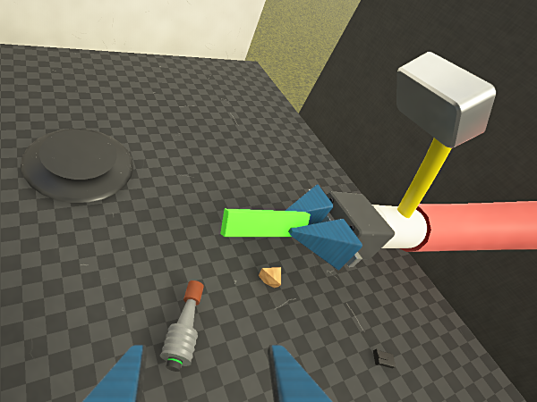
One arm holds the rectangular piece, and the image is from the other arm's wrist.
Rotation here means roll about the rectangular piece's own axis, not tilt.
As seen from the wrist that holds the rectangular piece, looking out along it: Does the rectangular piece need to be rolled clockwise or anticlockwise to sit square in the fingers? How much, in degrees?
anticlockwise, 29°

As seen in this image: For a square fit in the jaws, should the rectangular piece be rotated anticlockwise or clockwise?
clockwise

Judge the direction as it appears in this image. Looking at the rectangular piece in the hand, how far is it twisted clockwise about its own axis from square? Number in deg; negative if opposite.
-29

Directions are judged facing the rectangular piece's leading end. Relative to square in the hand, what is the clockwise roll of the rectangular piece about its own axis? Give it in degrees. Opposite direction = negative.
-29
